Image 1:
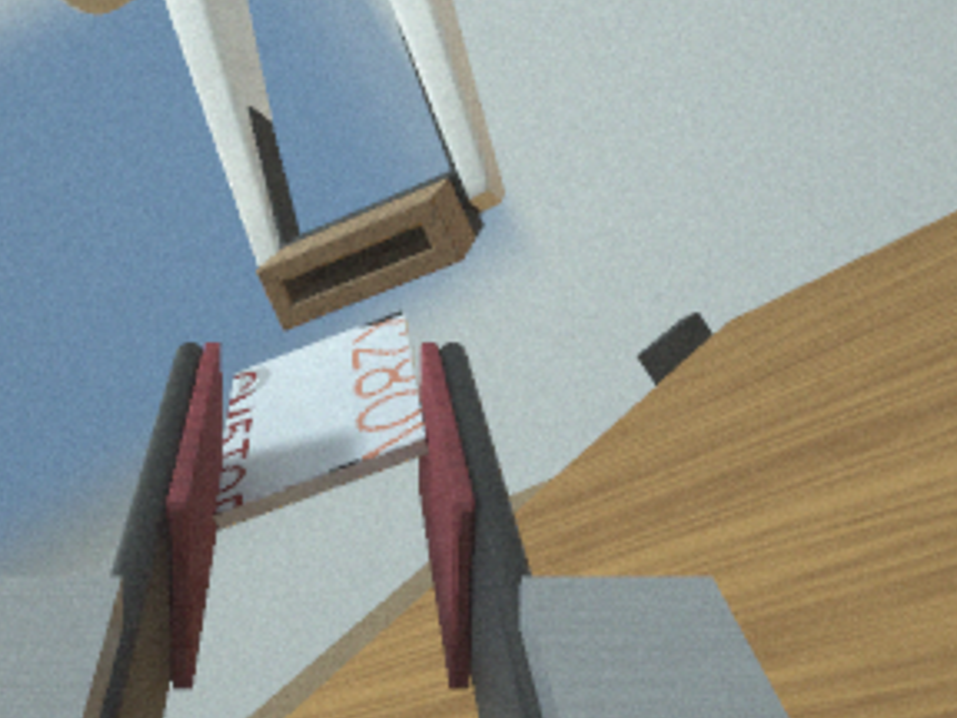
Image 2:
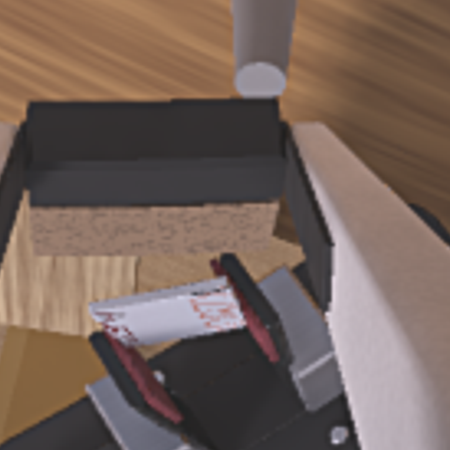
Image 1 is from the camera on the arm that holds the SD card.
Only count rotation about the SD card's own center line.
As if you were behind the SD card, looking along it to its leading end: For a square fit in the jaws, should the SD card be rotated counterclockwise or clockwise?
clockwise
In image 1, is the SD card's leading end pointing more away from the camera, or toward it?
away
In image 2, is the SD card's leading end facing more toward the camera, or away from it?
toward
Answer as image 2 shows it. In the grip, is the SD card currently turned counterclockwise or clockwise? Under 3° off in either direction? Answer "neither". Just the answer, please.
clockwise
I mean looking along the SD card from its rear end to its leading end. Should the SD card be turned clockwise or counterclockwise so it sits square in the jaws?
clockwise
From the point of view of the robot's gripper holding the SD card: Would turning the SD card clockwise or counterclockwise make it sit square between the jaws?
clockwise
